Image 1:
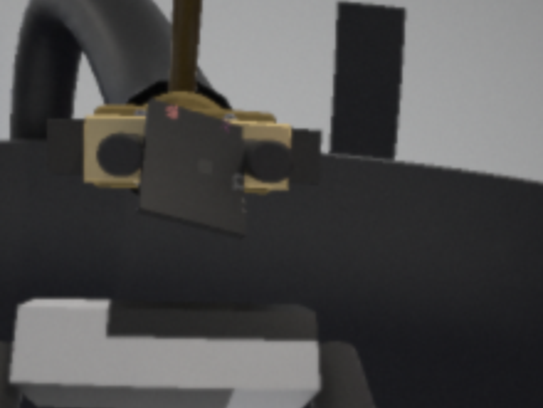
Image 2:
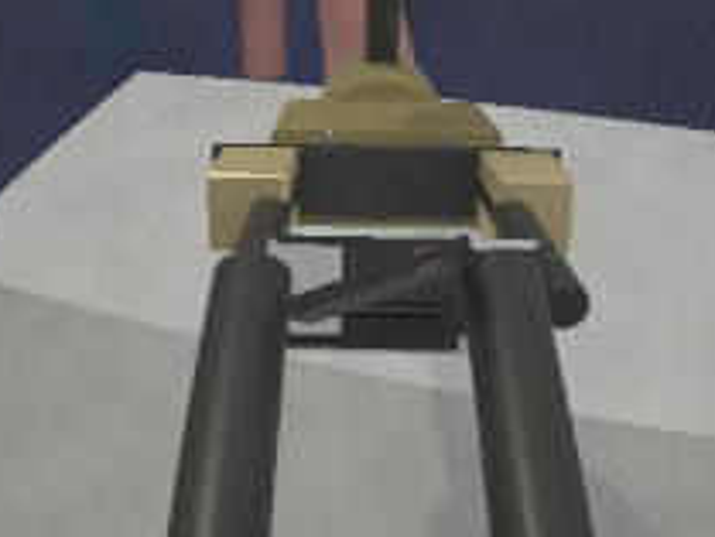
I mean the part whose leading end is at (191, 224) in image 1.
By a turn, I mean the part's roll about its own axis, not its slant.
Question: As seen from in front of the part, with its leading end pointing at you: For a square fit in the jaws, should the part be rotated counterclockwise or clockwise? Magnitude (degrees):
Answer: counterclockwise, 19°
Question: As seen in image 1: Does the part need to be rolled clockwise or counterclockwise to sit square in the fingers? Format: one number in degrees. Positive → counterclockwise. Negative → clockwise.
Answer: 19
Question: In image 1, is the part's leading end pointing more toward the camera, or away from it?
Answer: toward
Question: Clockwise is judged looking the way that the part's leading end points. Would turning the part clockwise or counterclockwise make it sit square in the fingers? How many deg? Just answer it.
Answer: clockwise, 19°
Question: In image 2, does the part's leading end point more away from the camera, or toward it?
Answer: away
